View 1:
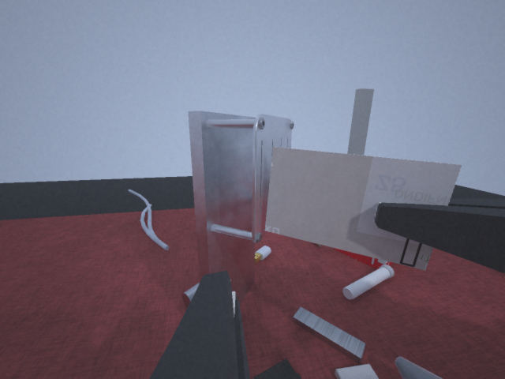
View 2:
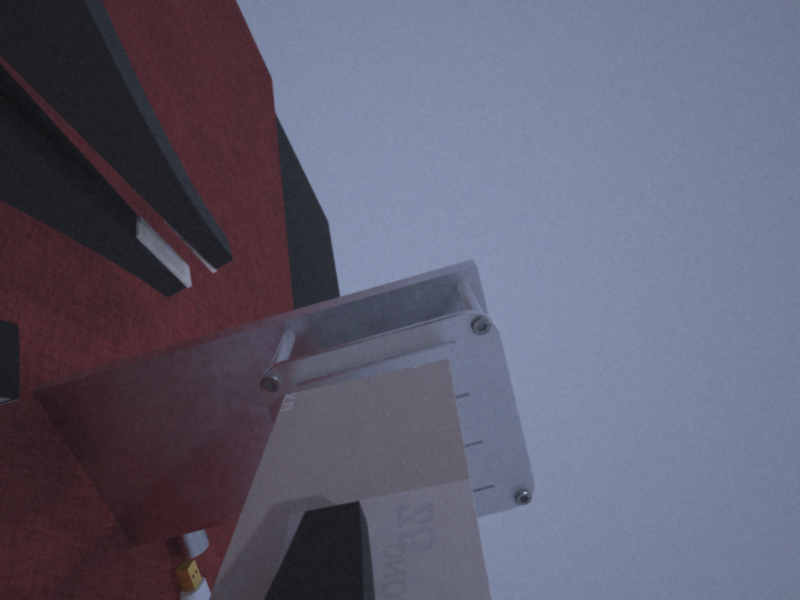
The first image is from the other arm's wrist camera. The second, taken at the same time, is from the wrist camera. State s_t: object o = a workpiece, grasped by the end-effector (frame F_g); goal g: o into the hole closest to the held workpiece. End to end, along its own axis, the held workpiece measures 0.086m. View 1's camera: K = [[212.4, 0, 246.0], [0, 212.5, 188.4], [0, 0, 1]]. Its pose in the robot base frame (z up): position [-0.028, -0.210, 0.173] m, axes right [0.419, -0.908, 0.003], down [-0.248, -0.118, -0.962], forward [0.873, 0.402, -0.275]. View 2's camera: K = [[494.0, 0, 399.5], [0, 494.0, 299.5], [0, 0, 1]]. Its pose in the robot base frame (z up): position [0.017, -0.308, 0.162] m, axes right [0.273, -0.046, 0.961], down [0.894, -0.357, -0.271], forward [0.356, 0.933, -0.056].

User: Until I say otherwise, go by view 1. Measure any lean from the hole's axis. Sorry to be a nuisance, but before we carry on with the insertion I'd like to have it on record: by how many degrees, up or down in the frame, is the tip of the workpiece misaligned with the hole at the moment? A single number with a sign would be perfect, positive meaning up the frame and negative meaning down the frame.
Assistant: +3°
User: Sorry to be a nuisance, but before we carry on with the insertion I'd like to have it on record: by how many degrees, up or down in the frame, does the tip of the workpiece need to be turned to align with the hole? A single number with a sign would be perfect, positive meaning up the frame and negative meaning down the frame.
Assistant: -3°
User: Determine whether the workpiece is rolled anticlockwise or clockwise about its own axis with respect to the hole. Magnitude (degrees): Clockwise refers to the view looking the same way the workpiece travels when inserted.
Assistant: clockwise, 1°
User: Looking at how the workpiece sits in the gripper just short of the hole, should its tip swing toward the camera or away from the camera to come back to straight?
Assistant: Its tip should swing 2° away from the camera.
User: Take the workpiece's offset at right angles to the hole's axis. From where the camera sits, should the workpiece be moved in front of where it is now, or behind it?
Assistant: in front
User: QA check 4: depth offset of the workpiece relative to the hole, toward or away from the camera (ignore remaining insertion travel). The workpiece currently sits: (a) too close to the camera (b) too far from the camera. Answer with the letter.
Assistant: b
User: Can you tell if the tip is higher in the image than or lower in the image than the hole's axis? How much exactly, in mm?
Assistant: lower, 3 mm
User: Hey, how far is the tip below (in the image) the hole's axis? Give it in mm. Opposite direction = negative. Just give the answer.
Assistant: 3
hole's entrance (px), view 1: (260,185)
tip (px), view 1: (268,190)
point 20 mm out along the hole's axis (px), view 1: (293,189)
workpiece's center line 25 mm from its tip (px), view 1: (310,198)
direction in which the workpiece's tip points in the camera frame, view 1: [-0.92, -0.16, 0.36]
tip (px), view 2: (365,377)
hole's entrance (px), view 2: (374,363)
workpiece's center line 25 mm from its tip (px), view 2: (360,427)
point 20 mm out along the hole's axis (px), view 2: (374,396)
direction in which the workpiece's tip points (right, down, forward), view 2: [0.00, -0.40, 0.92]
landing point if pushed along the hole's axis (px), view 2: (366,370)
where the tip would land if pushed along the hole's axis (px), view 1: (261,190)
